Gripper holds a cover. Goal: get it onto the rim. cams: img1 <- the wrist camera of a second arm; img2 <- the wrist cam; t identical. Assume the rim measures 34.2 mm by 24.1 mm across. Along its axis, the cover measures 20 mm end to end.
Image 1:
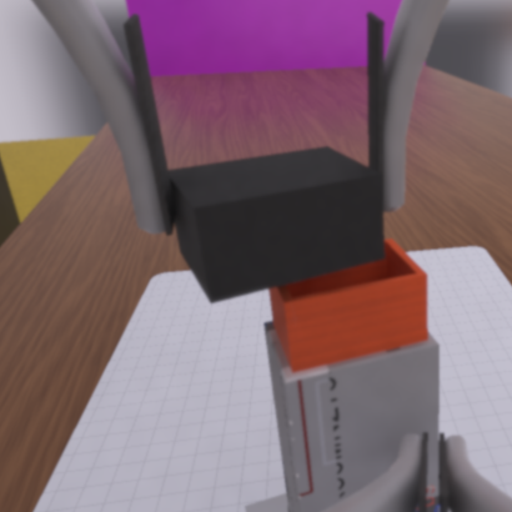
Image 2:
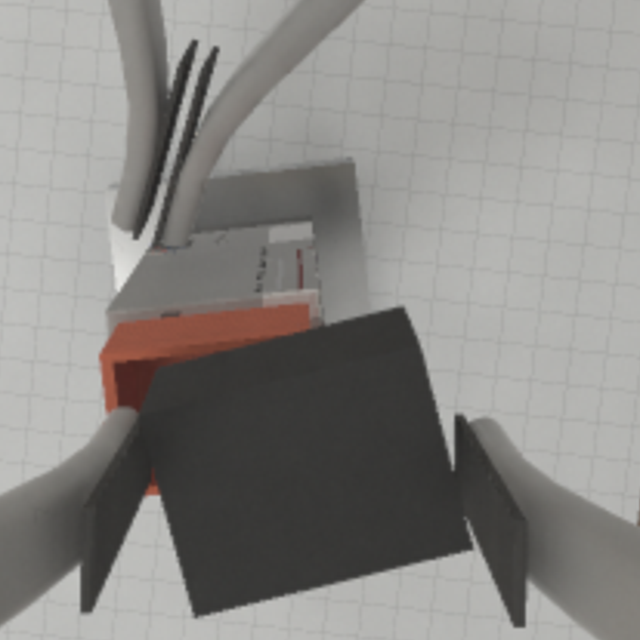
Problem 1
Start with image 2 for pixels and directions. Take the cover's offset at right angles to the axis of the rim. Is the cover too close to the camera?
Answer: Yes.
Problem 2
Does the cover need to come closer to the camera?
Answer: No.
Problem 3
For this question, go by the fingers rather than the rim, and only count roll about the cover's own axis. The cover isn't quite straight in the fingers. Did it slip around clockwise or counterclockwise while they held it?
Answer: It slipped around counterclockwise, 16 degrees.
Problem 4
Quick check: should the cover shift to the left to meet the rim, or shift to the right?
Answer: It should shift to the left.
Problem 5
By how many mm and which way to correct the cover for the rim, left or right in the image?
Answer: 15 mm left
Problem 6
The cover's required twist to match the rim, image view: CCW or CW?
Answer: CW
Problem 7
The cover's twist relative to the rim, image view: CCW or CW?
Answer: CCW
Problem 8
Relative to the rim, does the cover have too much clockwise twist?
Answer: No.
